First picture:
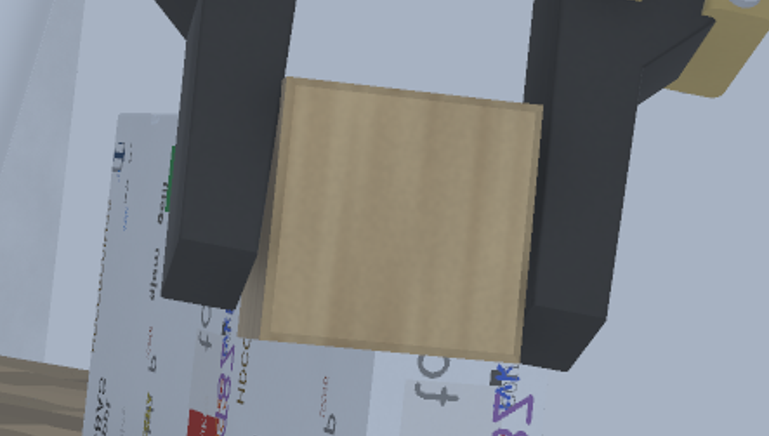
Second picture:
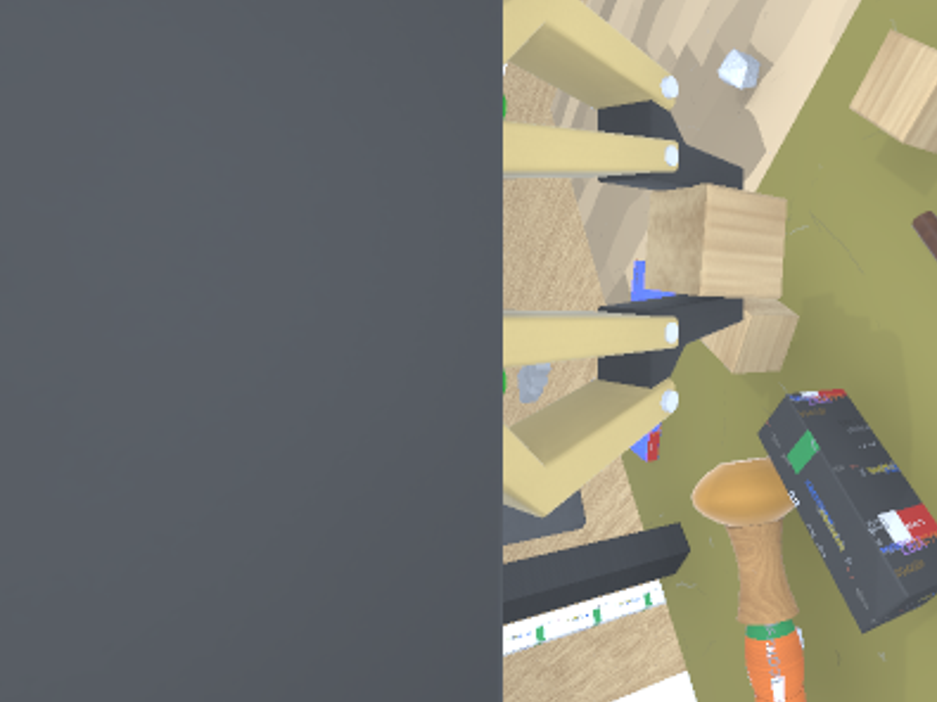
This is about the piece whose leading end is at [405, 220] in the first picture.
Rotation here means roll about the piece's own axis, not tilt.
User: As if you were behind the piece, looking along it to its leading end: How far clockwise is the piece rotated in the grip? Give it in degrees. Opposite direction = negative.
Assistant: 5
